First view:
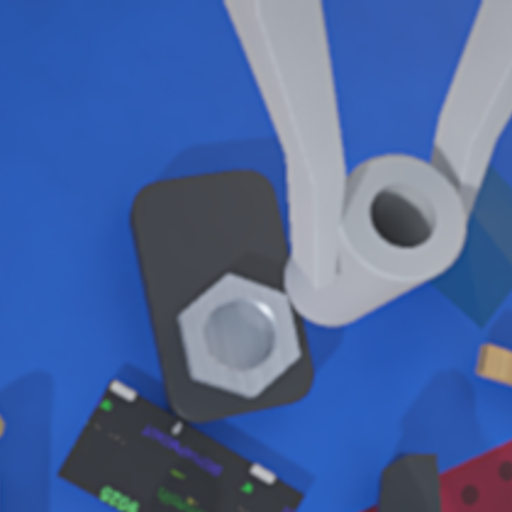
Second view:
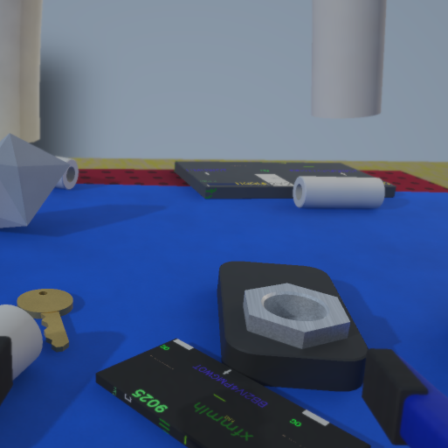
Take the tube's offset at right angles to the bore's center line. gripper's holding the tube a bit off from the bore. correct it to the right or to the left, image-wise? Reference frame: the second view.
to the left
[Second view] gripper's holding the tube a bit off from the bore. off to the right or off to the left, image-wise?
to the right
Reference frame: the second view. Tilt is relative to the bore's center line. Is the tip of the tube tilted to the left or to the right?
The tip is tilted to the right.
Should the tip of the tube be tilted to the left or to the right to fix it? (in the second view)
The tip should be tilted to the left.
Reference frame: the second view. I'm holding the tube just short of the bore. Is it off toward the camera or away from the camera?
It's off away from the camera.
